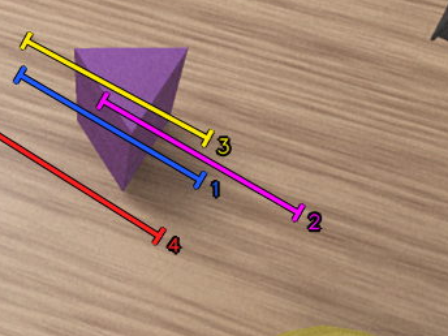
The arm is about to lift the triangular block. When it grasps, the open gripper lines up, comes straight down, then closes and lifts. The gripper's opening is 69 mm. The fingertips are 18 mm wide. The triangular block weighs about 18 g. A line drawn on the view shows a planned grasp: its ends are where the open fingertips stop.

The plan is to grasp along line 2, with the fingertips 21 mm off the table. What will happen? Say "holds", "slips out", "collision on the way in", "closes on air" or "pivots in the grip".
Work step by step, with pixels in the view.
Open fingertips: (102, 100) and (298, 212)
Way in: a finger hits the triangular block at (92, 76).
Answer: collision on the way in
